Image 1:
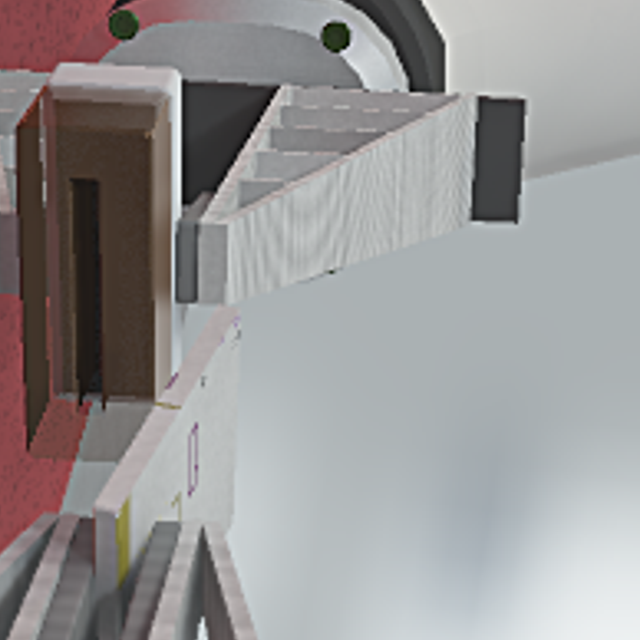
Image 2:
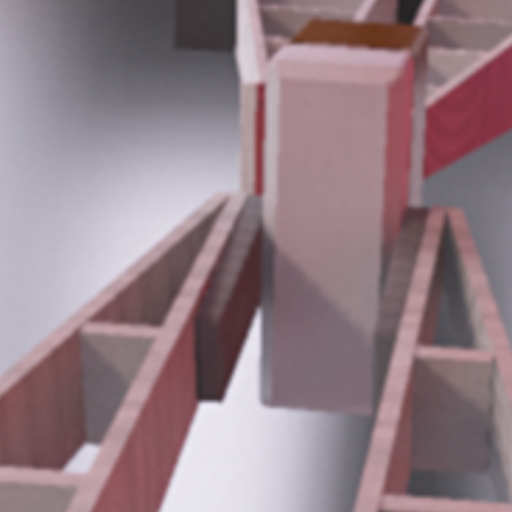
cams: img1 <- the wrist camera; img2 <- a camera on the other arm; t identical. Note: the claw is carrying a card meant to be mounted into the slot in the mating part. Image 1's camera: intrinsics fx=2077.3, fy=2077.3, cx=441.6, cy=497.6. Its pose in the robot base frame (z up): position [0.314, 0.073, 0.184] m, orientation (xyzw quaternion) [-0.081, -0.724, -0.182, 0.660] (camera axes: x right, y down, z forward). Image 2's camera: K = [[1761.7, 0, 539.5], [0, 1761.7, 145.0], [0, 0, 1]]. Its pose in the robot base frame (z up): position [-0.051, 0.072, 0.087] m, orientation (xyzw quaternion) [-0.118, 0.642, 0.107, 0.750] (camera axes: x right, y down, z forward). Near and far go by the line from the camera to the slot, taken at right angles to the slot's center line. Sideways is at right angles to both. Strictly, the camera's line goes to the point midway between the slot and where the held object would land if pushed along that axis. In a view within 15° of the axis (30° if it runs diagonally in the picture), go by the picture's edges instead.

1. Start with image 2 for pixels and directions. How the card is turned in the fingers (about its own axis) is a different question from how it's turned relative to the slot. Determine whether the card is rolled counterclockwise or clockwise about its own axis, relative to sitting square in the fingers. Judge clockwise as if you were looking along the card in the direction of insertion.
Clockwise
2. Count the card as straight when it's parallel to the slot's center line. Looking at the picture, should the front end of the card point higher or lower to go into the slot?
lower
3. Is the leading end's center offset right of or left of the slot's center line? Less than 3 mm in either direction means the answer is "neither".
Left
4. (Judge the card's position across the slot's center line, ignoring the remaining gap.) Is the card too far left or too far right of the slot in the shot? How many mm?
Left, 15.4 mm
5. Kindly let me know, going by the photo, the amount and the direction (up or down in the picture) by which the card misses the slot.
Down, 4.4 mm
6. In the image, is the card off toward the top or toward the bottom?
Bottom
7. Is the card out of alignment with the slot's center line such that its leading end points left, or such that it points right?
Left
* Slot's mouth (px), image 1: (86, 301)
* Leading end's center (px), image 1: (226, 415)
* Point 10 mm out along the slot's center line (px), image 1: (69, 340)
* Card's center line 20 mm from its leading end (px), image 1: (155, 540)
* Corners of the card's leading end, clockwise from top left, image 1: (219, 303), (241, 307), (233, 520), (212, 515)
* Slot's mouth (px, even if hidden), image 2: (361, 180)
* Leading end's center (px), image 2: (246, 185)
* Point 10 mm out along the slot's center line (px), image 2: (373, 158)
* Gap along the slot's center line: 13.5 mm
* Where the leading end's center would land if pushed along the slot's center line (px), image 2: (222, 218)
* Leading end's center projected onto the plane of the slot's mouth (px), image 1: (240, 359)
